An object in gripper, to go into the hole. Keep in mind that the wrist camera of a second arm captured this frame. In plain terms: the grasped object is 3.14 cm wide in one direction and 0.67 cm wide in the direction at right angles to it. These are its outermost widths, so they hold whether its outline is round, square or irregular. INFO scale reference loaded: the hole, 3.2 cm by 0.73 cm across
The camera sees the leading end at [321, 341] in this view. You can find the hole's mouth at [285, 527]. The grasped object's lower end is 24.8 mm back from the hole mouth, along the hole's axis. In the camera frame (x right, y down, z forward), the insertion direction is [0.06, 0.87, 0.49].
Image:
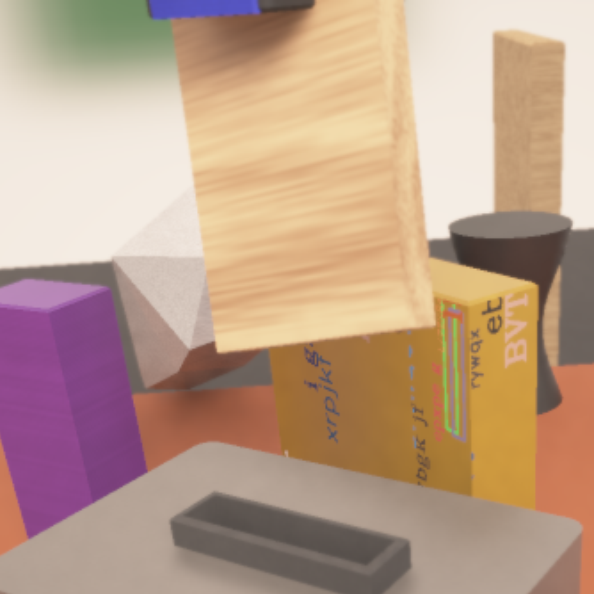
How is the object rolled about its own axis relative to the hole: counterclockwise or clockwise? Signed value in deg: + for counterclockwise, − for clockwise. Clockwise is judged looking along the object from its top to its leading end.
0
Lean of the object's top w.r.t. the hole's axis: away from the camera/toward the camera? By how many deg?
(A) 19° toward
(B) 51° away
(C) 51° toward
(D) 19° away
D
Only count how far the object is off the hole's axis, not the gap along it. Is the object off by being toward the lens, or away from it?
Away from the lens, 4.5 mm.
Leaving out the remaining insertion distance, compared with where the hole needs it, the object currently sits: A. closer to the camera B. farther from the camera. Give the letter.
B
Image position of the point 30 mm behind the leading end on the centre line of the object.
[292, 101]
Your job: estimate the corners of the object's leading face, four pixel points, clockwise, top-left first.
[217, 353], [407, 329], [435, 327], [249, 350]
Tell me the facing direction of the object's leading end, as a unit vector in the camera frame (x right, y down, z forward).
[0.11, 0.98, 0.18]
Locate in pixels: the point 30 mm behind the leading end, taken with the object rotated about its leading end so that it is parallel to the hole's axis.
[297, 93]
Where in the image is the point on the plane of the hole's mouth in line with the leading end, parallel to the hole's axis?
[337, 506]
